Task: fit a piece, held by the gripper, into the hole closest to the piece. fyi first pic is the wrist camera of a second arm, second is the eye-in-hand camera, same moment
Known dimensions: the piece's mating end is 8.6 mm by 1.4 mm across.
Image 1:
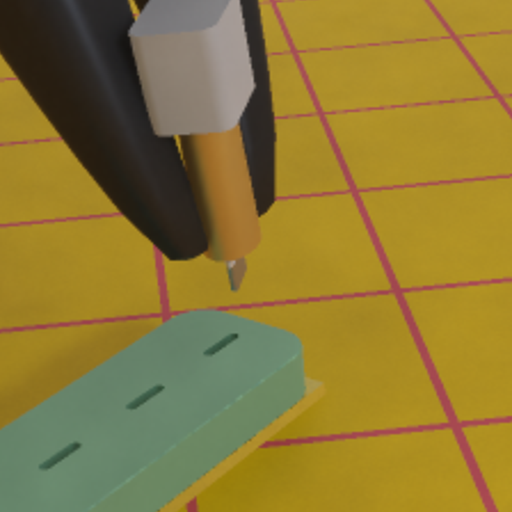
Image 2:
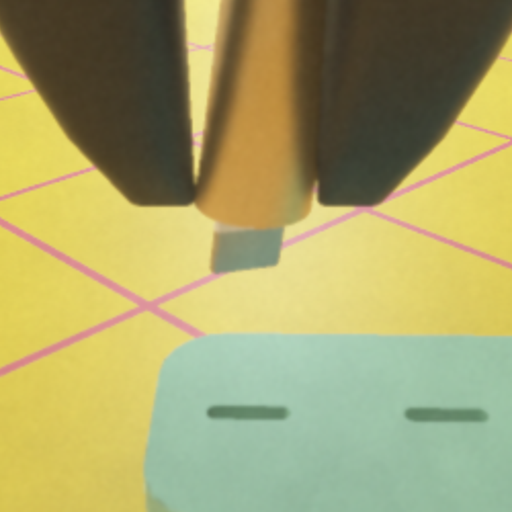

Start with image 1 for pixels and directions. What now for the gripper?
Tilt the piece's tail end 5 degrees right and 6 degrees farther from the camera, pivoting on its tip. Twist it 25 degrees clockwise, as seen from its tail end. Shift the piece 5.0 mm left and 3.8 mm farther from the camera. Then guide it straight in.
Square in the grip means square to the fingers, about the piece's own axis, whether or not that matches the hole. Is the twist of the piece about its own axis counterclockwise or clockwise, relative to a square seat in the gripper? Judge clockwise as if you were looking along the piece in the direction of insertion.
counterclockwise
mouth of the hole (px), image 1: x=221, y=344
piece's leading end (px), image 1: x=239, y=279
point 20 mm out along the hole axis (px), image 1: x=210, y=254
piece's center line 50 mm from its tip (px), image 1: x=187, y=28
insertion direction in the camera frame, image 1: [0.12, 0.82, 0.56]
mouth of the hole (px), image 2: x=248, y=412
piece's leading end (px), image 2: x=244, y=267
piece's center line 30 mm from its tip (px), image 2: x=279, y=16
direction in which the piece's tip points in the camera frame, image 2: [-0.12, 0.89, 0.45]
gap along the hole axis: 15.8 mm
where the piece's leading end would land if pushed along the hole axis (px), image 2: x=245, y=378
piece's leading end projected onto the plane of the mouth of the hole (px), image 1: x=247, y=350
